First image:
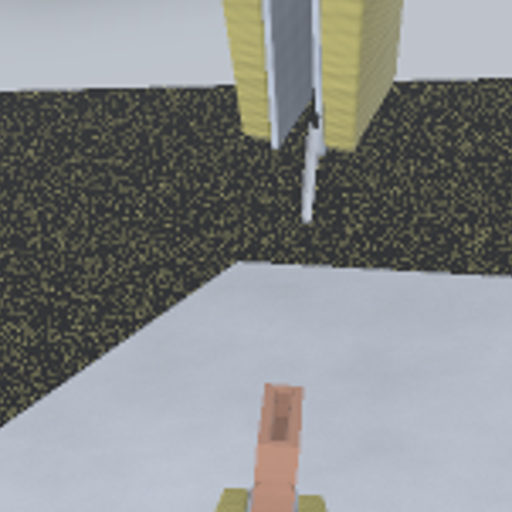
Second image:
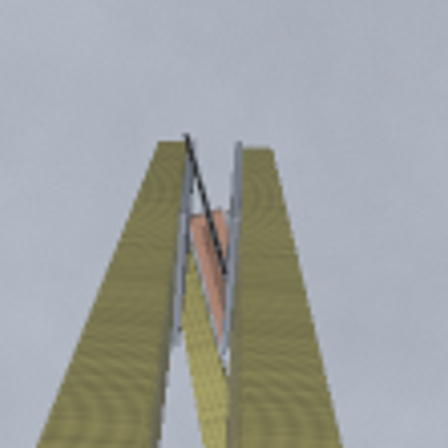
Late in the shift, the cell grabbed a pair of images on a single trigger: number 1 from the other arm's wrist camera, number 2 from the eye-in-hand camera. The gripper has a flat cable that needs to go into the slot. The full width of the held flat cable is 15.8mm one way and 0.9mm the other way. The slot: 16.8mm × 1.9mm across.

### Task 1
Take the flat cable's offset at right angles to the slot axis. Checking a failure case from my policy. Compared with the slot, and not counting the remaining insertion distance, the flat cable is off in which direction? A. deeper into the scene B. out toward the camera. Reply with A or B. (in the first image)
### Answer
A
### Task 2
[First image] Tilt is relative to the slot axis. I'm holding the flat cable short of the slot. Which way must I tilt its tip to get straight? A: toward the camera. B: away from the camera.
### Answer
B
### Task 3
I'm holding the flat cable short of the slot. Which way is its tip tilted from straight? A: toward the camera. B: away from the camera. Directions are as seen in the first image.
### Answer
A
